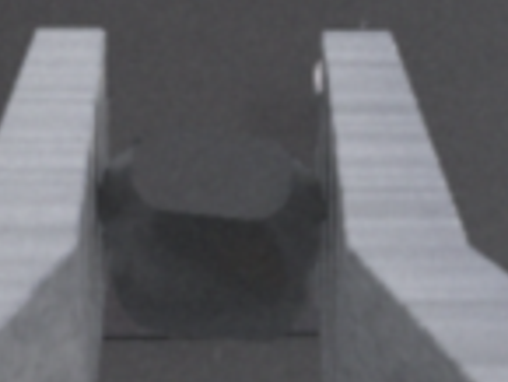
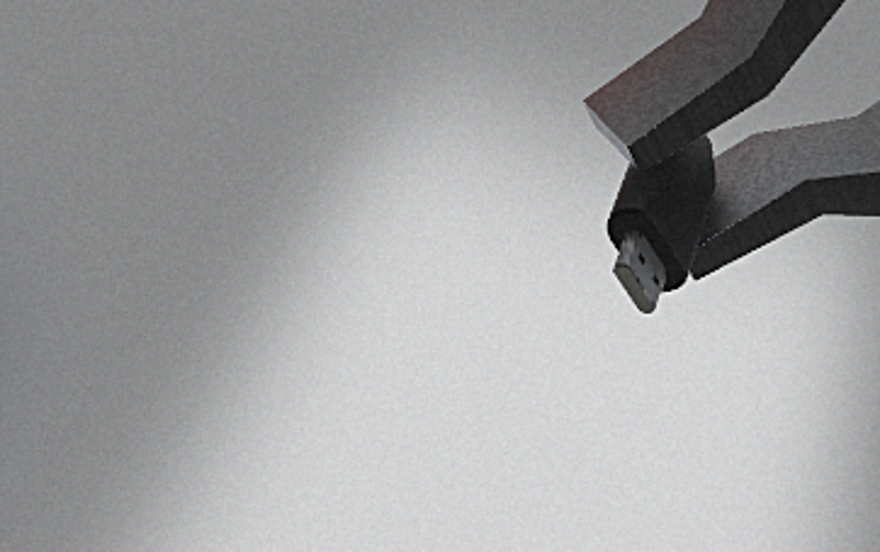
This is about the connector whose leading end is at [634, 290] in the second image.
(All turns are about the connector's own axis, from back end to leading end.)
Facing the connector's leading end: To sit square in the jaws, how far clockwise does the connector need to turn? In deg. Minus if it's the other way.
5.8
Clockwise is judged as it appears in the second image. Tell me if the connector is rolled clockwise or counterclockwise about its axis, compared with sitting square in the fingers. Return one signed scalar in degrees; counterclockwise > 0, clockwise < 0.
5.8
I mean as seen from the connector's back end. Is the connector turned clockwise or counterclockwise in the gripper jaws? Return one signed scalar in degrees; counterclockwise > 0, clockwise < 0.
-5.8
